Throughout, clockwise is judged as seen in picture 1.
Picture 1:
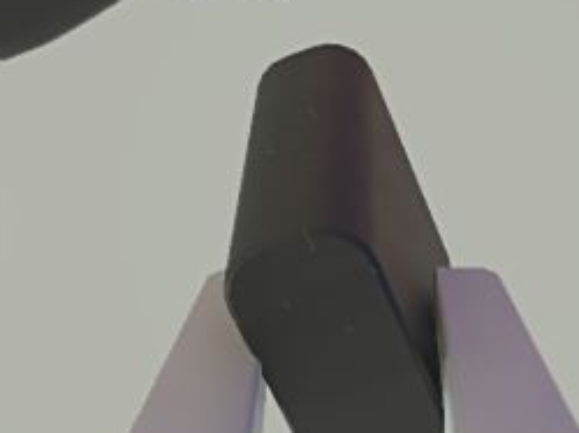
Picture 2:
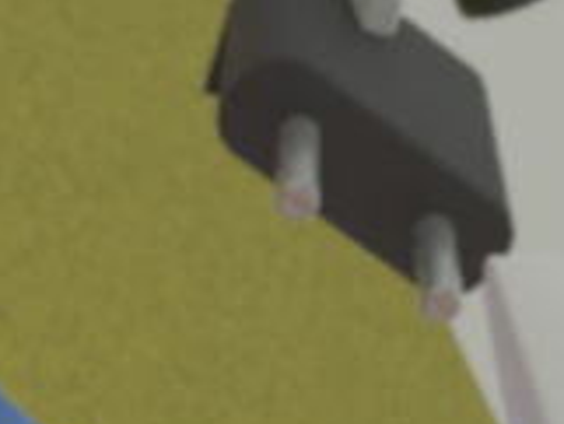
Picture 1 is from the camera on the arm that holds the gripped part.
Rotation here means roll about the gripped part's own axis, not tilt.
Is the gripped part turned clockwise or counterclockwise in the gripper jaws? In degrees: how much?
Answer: Counterclockwise, 21°
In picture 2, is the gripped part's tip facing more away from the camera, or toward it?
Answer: Toward
